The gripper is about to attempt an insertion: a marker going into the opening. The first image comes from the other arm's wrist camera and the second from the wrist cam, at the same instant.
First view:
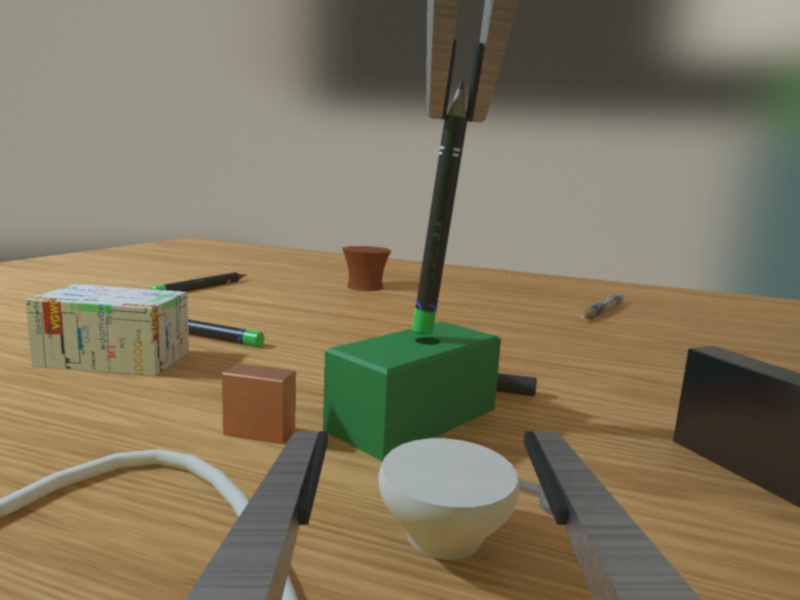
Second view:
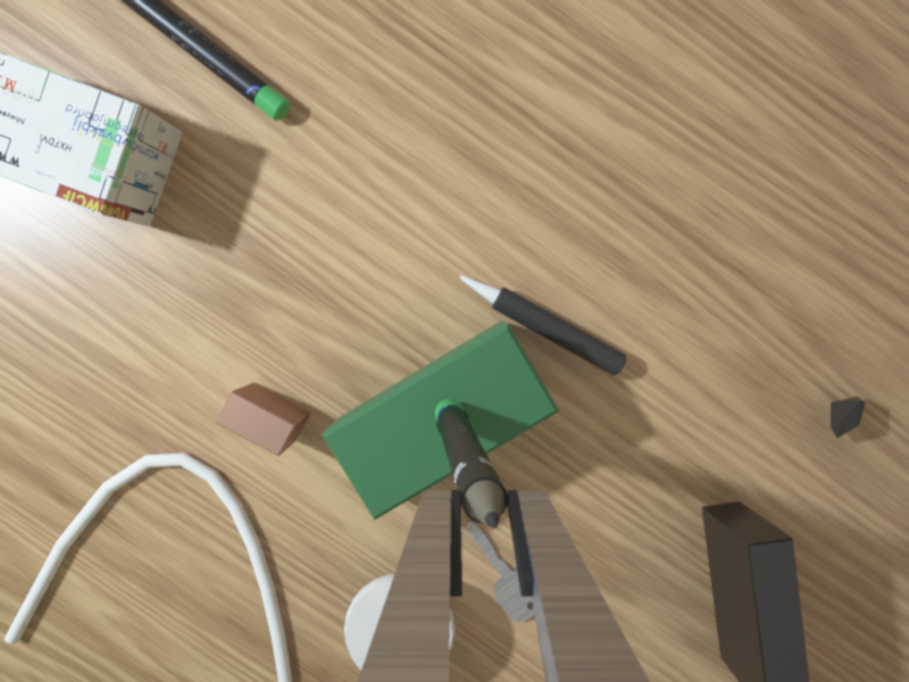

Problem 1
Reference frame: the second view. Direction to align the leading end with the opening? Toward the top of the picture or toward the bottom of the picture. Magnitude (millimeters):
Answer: 5 mm down
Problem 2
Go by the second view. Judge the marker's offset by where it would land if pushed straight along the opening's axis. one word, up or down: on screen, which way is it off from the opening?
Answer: up
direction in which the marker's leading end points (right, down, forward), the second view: [-0.09, -0.08, 0.99]
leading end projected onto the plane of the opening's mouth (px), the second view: [448, 411]
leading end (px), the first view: [422, 331]
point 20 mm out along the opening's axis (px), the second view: [452, 432]
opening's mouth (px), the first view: [427, 340]
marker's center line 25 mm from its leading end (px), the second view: [453, 425]
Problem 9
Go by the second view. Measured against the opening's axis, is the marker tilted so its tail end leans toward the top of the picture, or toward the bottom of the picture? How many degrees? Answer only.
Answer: 1° down
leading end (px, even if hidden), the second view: [448, 412]
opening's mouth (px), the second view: [452, 422]
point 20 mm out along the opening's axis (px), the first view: [430, 304]
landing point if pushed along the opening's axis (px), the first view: [421, 338]
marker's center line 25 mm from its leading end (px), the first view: [429, 287]
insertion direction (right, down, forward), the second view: [0.00, -0.06, 1.00]
